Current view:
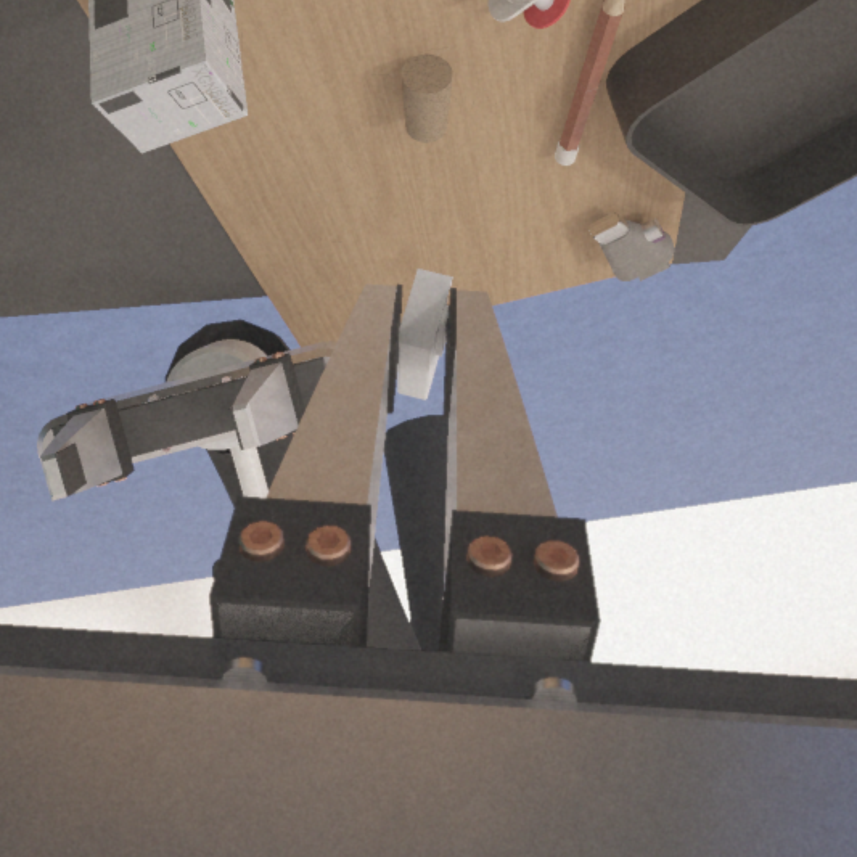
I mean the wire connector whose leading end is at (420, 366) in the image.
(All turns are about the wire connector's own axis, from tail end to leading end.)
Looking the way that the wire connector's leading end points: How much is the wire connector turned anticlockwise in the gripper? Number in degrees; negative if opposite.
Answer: -11

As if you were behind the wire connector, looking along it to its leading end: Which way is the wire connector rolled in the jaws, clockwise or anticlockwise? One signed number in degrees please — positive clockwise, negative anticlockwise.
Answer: 11

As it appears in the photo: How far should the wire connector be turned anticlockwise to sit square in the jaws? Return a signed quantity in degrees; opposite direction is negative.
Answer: 11
